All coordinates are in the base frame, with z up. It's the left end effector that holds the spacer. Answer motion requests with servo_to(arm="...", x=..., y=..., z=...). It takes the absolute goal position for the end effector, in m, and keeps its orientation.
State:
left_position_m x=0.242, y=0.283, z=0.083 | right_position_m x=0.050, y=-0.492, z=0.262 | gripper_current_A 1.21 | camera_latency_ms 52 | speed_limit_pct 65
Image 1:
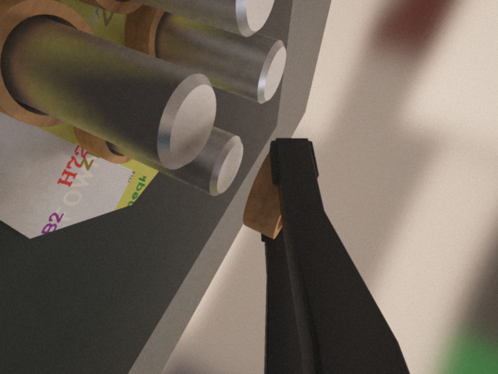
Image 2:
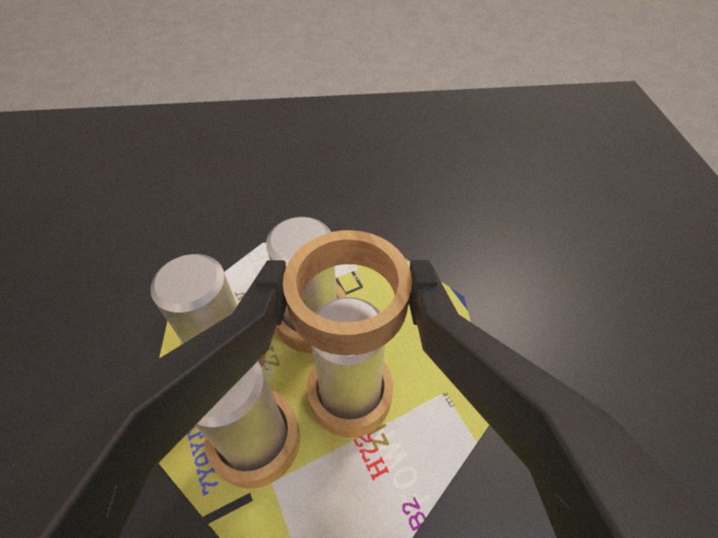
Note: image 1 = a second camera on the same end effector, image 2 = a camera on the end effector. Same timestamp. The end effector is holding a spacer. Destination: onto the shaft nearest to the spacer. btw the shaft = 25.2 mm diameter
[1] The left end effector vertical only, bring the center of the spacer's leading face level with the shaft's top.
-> servo_to(arm="left", x=0.242, y=0.283, z=0.069)
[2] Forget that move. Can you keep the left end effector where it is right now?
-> servo_to(arm="left", x=0.242, y=0.283, z=0.083)
